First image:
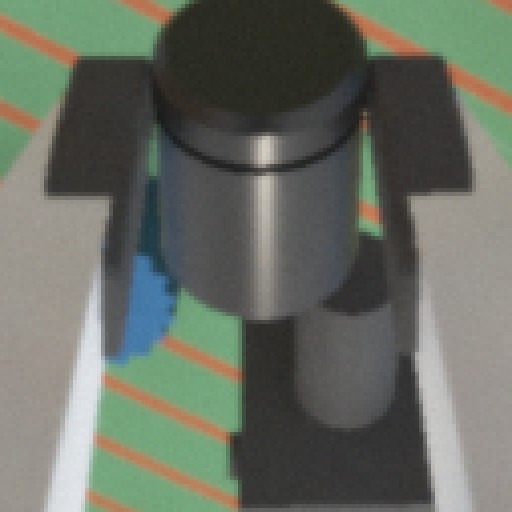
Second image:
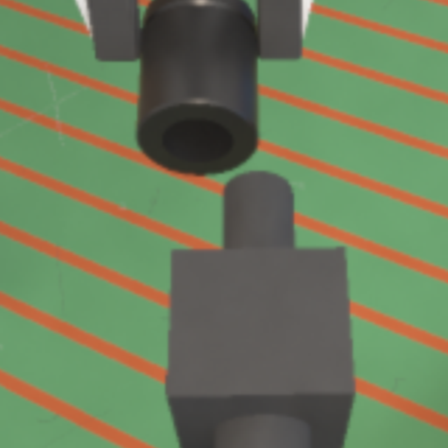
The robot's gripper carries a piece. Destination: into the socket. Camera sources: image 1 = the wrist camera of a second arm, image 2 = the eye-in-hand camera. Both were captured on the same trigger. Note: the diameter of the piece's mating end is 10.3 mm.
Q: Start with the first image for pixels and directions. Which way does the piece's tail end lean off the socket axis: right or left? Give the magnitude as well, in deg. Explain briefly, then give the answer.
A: Tip at (350, 270)
30 mm back along its center line: (341, 451)
If it were straight, that would be at (341, 451)
The difference has a component of 0.0 px right
At about 9.24 px/mm, that's 0.0 / 9.24 = 0.0 mm
Its tail end leans asin(0.0 / 30) = 0° that way
Answer: 0 deg
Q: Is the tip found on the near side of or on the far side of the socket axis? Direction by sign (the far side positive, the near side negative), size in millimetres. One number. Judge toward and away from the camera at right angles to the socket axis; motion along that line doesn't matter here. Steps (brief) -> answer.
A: The first image: tip at (350, 270), socket at (260, 234)
The second image: tip at (257, 190), socket at (197, 141)
Let g be the gap along the axis, d the offset away from the first image's camera, and s the offset to the right in the first image
s ≈ 8.7 mm
In the first image it looks 3.3 mm out along the axis: 0.62 g - 0.78 d + 0.04 s = 3.3
In the second image it looks 6.7 mm out along the axis: 0.79 g + 0.61 d - 0.08 s = 6.7
Solving: g = 7.6 mm, d = 2.3 mm
Answer: +2.3
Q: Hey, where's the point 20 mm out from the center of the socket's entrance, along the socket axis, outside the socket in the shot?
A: (260, 367)
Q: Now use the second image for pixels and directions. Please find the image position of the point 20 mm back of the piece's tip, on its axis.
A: (260, 311)
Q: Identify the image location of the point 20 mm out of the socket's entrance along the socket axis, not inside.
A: (195, 257)
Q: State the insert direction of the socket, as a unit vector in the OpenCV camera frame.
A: [-0.04, -0.88, 0.47]
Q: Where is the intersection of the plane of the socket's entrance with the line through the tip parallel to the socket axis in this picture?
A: (257, 148)
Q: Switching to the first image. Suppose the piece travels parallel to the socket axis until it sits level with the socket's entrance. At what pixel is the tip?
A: (353, 217)
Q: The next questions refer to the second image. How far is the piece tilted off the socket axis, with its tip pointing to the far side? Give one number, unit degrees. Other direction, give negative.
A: 0
